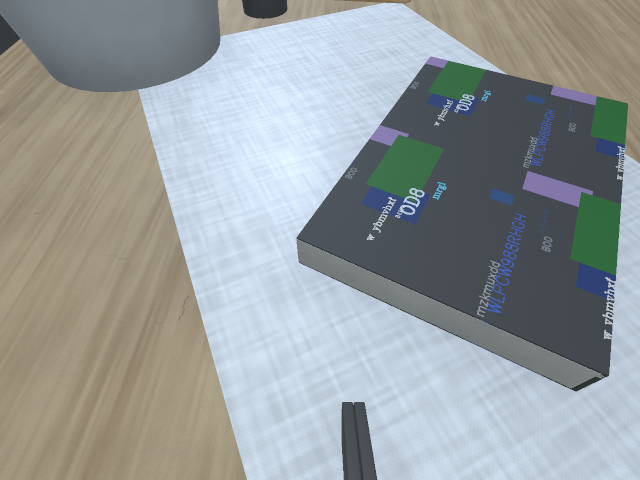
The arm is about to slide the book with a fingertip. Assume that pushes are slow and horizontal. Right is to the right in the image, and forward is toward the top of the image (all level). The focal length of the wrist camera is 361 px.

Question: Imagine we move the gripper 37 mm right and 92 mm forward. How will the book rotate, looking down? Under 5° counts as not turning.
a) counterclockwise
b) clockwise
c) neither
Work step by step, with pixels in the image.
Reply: The push goes from (352, 419) to (416, 217).
In the image, it goes mostly up.
The center of mass is at (481, 174).
The push's line passes left of the center of mass.
Pushing up, left of the center of mass, turns it clockwise.
Answer: b

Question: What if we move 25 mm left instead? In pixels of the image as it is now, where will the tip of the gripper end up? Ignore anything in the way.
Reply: (280, 418)

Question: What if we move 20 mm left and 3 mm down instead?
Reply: (294, 421)

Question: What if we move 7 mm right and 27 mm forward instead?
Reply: (365, 344)
